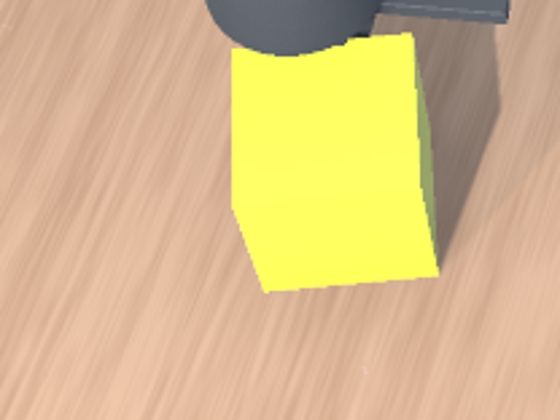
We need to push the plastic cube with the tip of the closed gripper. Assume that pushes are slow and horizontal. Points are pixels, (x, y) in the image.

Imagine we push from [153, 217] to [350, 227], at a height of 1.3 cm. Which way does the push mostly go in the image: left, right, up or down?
right

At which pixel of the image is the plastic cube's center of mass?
[337, 164]

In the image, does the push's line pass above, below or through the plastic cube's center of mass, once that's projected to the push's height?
Below it

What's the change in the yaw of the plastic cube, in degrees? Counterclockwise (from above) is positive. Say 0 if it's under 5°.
34
